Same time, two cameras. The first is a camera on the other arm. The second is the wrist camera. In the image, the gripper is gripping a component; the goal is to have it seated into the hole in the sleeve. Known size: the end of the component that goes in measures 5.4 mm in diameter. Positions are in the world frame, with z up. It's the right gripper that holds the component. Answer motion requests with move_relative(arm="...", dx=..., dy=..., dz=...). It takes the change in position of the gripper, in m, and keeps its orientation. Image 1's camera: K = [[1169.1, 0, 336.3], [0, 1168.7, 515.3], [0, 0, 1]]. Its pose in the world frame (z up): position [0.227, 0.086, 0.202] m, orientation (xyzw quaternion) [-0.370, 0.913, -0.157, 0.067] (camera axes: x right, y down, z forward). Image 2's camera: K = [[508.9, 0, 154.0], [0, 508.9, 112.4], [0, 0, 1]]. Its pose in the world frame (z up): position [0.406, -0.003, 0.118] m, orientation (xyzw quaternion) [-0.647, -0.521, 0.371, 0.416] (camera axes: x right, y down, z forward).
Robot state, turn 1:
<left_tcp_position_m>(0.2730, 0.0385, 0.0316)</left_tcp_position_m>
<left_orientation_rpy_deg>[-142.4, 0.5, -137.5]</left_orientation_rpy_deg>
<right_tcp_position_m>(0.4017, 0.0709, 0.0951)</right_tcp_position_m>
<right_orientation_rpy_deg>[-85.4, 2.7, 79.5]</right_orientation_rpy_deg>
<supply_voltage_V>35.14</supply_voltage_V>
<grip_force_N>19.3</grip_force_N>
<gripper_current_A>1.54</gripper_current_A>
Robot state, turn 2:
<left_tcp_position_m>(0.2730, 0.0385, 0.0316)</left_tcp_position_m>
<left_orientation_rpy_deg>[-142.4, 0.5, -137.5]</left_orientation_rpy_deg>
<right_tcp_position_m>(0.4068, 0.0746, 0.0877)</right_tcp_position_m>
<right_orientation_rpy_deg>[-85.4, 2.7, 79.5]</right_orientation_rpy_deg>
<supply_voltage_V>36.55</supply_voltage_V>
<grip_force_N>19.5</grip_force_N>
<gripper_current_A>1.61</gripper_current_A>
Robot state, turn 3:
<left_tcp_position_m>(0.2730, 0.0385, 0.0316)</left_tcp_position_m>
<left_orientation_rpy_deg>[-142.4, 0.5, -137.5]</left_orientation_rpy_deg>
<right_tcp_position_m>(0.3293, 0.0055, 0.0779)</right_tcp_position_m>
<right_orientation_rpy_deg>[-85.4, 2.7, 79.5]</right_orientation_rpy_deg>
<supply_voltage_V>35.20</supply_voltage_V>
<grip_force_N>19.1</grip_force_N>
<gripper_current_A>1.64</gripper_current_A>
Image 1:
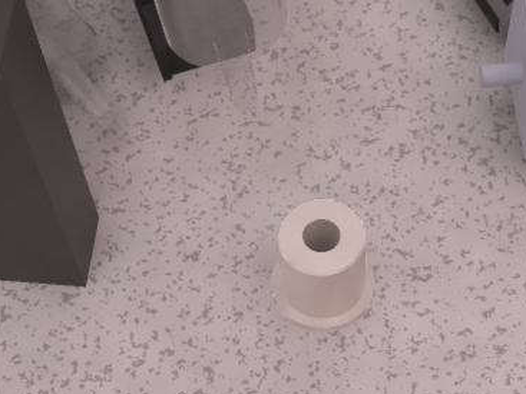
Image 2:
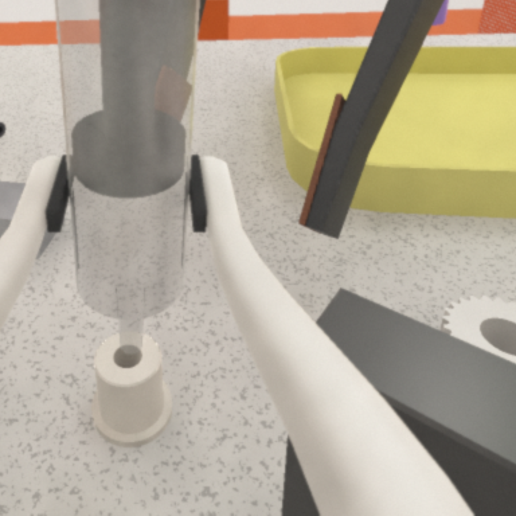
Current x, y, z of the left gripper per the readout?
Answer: (0.2730, 0.0385, 0.0316)
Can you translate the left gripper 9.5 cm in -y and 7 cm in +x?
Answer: move_relative(arm="left", dx=0.0700, dy=-0.0950, dz=0.0000)
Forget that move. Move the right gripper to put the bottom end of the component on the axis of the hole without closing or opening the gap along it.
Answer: move_relative(arm="right", dx=-0.0175, dy=0.0002, dz=0.0000)
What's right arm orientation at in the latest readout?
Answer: [-85.4, 2.7, 79.5]
